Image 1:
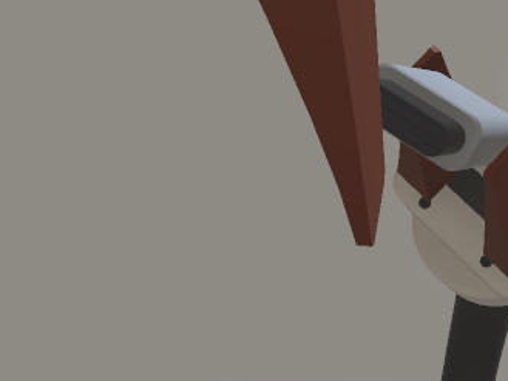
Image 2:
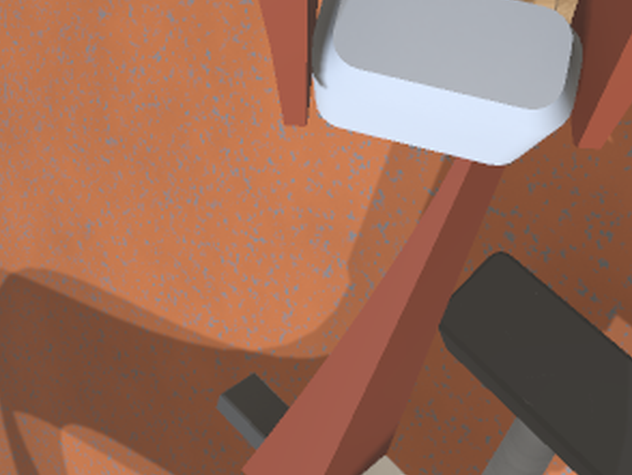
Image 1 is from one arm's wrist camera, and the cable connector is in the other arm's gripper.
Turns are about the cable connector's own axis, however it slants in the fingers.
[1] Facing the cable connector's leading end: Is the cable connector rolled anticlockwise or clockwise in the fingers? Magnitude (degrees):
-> Anticlockwise, 10 deg
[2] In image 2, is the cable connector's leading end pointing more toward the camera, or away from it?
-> Away
